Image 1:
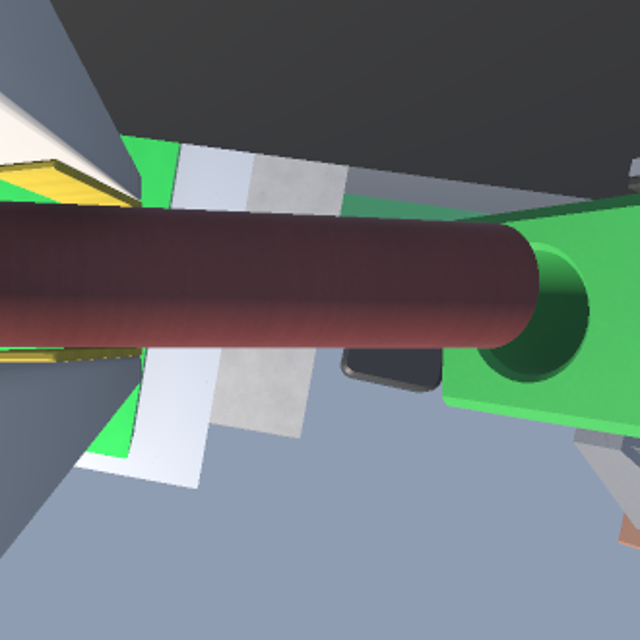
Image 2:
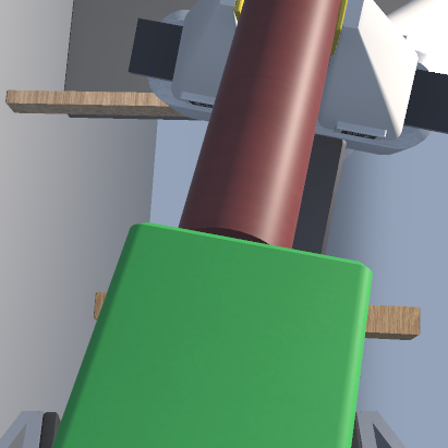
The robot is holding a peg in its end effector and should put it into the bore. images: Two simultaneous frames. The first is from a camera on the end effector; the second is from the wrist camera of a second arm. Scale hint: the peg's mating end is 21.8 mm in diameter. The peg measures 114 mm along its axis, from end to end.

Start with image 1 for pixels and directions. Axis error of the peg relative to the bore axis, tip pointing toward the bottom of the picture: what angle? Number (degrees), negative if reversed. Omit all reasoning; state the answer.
0.0
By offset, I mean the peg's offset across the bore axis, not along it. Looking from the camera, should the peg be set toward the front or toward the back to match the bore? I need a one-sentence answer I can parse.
It should be set toward the back.
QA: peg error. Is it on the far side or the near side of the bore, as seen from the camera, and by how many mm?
Near side, 1.2 mm
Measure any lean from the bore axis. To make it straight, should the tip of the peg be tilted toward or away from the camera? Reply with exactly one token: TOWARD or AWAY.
AWAY
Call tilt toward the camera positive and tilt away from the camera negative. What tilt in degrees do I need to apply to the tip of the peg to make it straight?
-4.5°
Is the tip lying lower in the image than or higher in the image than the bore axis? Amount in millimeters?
higher, 4.6 mm
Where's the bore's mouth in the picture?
[524, 312]
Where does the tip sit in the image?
[488, 285]
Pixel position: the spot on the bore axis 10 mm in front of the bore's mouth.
[480, 312]
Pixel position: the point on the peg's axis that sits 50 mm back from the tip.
[221, 279]
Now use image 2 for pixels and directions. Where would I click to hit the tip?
[229, 260]
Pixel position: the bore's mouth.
[243, 305]
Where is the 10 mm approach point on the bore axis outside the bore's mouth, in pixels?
[254, 260]
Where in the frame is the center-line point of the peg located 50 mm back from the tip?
[276, 68]
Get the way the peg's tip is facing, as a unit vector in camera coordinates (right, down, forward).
[-0.22, 0.84, -0.50]
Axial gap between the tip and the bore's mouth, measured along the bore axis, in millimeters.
9.7 mm
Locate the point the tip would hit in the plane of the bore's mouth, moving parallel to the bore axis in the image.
[218, 303]
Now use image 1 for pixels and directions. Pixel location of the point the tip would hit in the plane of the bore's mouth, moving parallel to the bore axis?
[531, 287]
